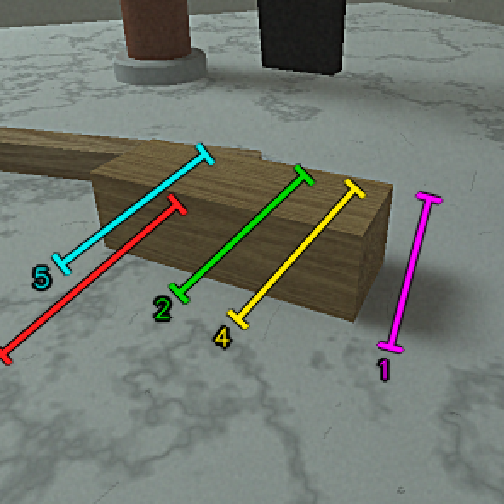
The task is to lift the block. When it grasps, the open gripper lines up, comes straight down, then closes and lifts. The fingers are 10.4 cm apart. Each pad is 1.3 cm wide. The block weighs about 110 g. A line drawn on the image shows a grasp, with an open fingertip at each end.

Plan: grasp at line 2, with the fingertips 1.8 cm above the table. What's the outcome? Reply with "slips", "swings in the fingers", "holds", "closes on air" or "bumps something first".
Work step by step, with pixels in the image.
Open fingertips: (179, 293) and (304, 175)
Way in: clear.
The fingers overlap it by 1.9 cm from their tips.
Width at the pads: 4.2 cm
Once gripped, the pads press on it head-on.
Weight: about 110 g
Center of mass: (239, 217), 0.7 cm horizontally from the middle of where it's gripped
The pads can hold that.
Answer: holds
